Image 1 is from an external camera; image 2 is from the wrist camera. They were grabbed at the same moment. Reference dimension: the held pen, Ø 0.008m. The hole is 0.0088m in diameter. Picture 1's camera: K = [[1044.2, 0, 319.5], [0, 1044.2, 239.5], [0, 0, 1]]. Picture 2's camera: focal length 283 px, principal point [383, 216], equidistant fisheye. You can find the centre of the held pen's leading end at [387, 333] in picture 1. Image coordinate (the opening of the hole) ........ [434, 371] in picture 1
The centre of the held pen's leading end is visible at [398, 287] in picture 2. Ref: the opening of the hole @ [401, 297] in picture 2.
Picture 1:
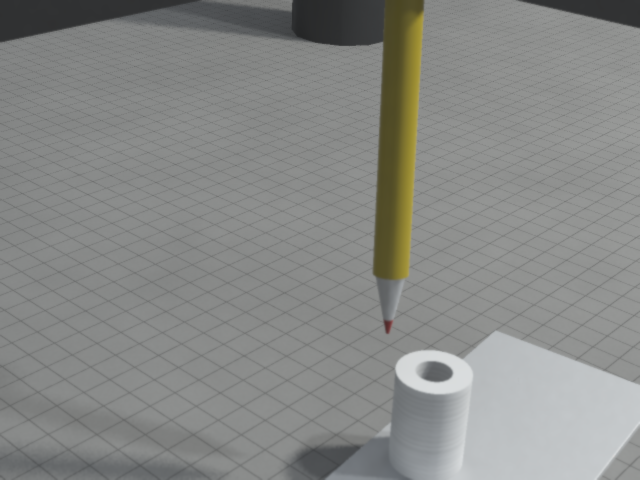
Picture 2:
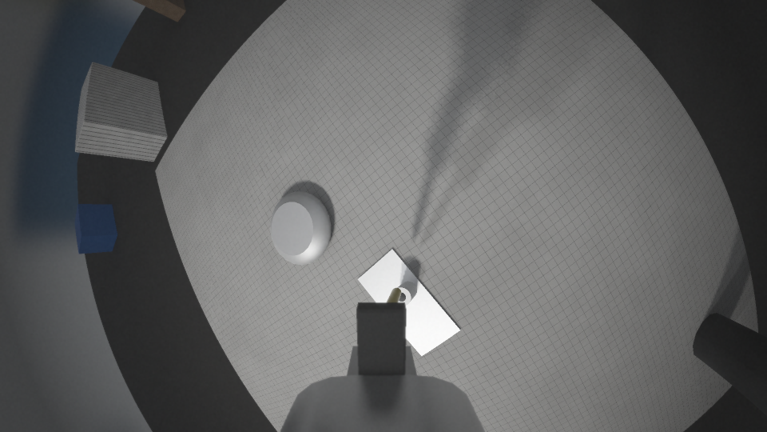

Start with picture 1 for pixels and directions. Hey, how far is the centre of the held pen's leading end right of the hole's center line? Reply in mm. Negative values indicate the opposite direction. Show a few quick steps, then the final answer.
Leading end at [387, 333], hole at [434, 371]
Gap along the axis ≈ 11.1 mm
Pushed straight in, it lands at [384, 374]
Its miss has a component of 49.3 px left
Scale that way ≈ 4.37 px/mm
Offset = 49.3 / 4.37 = 11.3 mm
Final answer: -11.3
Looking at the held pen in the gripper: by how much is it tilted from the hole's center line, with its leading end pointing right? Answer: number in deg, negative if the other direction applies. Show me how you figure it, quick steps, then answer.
Leading end at [387, 333]
50 mm back along its center line: [398, 112]
If it were straight, that would be at [403, 123]
The difference has a component of 6.9 px left
At about 4.85 px/mm, that's 6.9 / 4.85 = 1.4 mm
Its rear end leans asin(1.4 / 50) = 2° that way, so its leading end points right
Final answer: 2
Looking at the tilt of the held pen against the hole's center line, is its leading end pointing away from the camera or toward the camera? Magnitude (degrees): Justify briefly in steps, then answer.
Leading end at [387, 333]
50 mm back along its center line: [398, 112]
If it were straight, that would be at [403, 123]
The difference has a component of 14.1 px away from the camera
At about 1.67 px/mm, that's 14.1 / 1.67 = 8.4 mm
Its rear end leans asin(8.4 / 50) = 10° that way, so its leading end points toward the camera
Final answer: toward, 10 degrees
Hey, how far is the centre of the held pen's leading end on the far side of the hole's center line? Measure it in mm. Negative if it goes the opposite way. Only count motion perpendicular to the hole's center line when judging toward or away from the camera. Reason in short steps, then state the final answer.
Picture 1: leading end at [387, 333], hole at [434, 371]
Picture 2: leading end at [398, 287], hole at [401, 297]
Let g be the gap along the axis, d the offset away from picture 1's camera, and s the offset to the right in picture 1
s ≈ -11.3 mm
In picture 1 it looks 7.3 mm out along the axis: 0.83 g + 0.55 d + 0.02 s = 7.3
In picture 2 it looks -7.5 mm across the axis (right is positive): 0.92 d + 0.39 s = -7.5
Solving: g = 11.3 mm, d = -3.4 mm
Final answer: -3.4
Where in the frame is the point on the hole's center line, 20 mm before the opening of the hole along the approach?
[441, 296]
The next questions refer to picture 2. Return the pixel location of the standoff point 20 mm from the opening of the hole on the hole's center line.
[394, 303]
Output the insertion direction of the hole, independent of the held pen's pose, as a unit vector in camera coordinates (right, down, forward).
[0.33, 0.00, 0.94]
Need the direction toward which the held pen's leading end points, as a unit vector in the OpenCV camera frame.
[0.17, -0.03, 0.99]
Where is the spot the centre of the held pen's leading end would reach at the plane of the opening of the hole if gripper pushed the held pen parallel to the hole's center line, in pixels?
[402, 284]
